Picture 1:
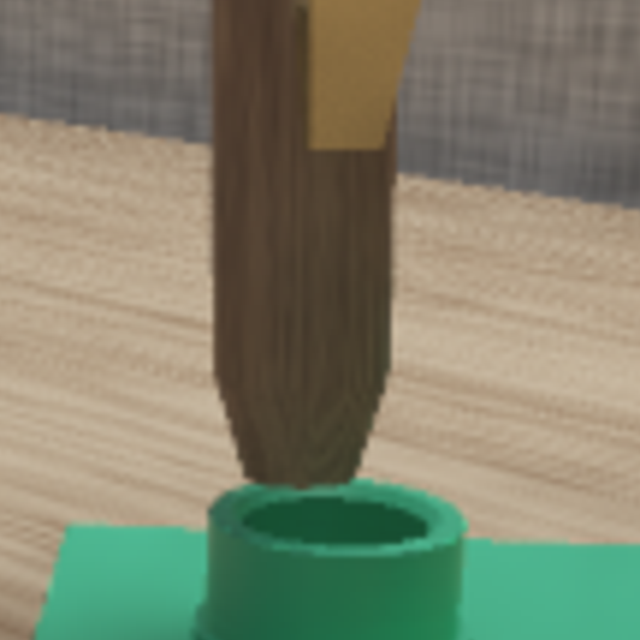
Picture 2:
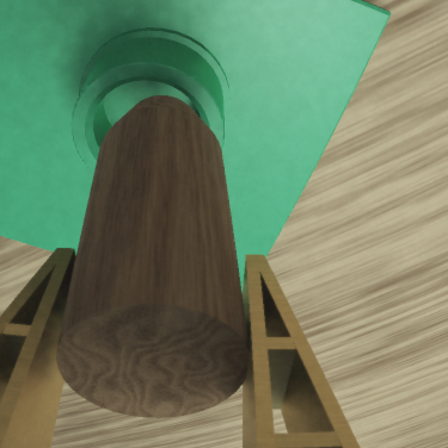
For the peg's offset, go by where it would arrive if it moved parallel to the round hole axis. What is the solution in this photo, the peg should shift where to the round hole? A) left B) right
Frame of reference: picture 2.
A
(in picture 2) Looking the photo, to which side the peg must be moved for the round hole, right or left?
Left
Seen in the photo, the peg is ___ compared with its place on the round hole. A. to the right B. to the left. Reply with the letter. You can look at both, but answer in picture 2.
A
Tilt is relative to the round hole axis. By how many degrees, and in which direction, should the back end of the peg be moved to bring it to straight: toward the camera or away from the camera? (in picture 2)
2°, away from the camera
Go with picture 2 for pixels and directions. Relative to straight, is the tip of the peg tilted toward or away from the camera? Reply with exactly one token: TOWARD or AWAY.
AWAY
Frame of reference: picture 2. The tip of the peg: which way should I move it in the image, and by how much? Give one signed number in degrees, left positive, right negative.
-3°
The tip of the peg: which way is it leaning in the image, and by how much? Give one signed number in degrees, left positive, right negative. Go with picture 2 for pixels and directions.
3°
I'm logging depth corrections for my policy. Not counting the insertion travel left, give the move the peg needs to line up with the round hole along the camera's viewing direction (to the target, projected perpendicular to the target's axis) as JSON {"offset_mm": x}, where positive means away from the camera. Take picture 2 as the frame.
{"offset_mm": 5.9}
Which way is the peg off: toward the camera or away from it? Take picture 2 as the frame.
Toward the camera, 5.9 mm.
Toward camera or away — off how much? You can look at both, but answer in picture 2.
5.9 mm toward the camera.
